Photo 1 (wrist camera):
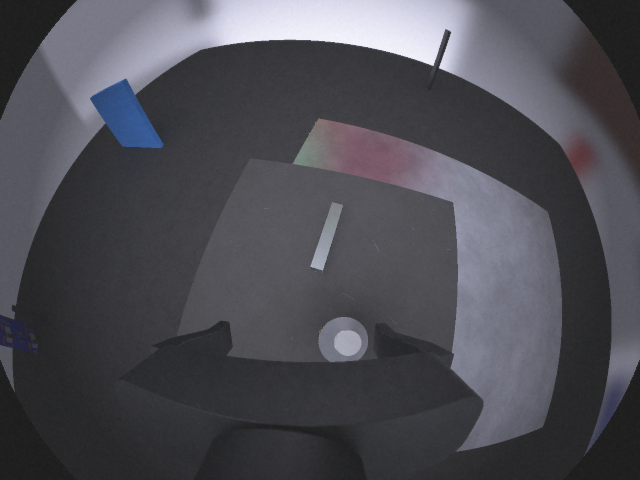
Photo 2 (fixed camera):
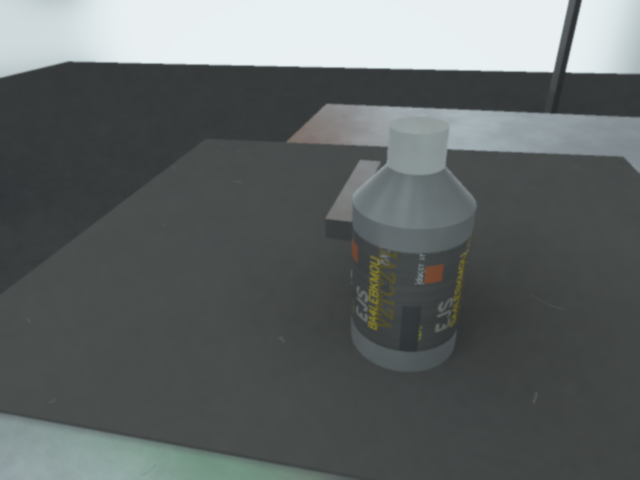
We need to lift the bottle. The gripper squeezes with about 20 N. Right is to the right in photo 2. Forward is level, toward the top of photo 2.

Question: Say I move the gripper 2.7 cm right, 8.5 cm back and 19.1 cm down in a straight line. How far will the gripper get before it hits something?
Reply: All the way
